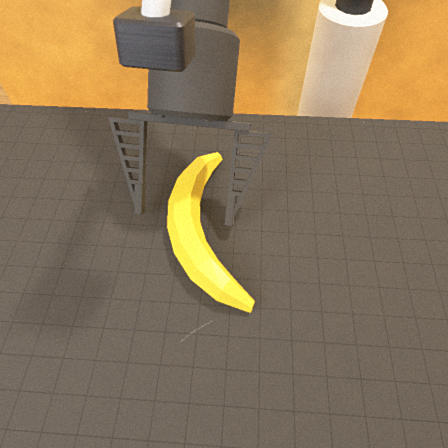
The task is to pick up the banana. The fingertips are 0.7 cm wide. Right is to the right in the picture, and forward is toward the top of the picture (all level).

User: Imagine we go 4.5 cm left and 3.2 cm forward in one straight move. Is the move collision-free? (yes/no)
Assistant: no
